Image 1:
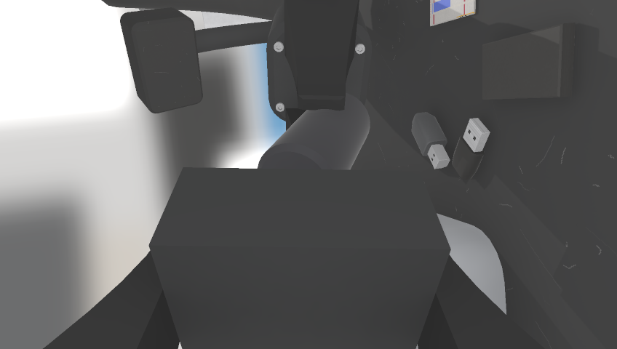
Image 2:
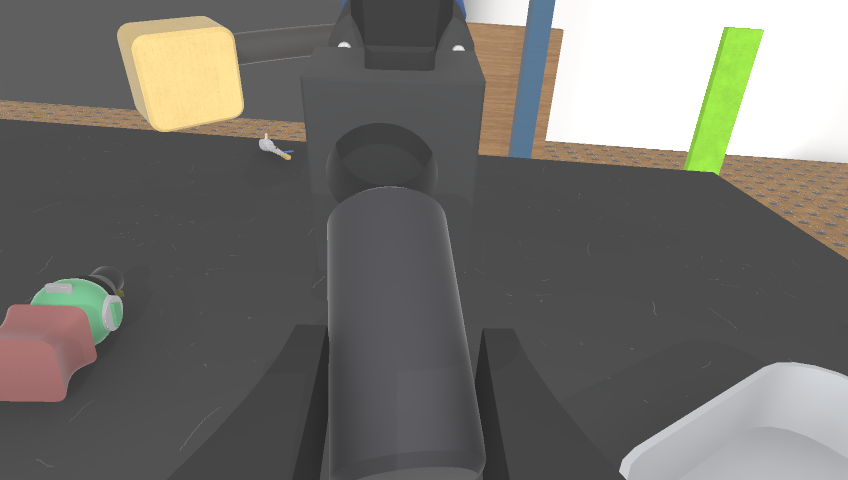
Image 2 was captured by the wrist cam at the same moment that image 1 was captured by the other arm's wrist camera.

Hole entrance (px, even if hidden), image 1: x=288, y=224
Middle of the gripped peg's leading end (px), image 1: x=293, y=185
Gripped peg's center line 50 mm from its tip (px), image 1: x=334, y=128
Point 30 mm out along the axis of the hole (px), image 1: x=291, y=163
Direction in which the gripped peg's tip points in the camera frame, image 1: [-0.33, 0.48, -0.81]
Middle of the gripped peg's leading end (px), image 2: x=386, y=220
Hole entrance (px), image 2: x=382, y=175
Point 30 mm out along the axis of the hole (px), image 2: x=376, y=239
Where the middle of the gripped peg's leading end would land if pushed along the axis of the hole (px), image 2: x=389, y=179
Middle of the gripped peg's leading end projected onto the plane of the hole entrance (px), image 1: x=291, y=228
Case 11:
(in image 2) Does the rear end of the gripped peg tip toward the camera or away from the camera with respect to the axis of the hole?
Away
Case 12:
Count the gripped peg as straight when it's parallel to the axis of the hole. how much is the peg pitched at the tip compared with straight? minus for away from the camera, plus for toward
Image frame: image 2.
+18.8°
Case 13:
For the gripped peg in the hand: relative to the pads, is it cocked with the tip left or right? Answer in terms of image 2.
Left
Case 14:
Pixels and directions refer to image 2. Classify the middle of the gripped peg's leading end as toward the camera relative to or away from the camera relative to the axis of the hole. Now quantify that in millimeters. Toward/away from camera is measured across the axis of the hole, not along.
Away, 0.9 mm
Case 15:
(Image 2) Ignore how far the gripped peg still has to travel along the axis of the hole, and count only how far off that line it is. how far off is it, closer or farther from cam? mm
farther, 0.9 mm
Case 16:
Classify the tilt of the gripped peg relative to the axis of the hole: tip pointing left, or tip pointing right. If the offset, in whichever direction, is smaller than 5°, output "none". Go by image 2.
Left
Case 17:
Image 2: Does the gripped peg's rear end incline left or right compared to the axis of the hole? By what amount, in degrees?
Right, 7.0°
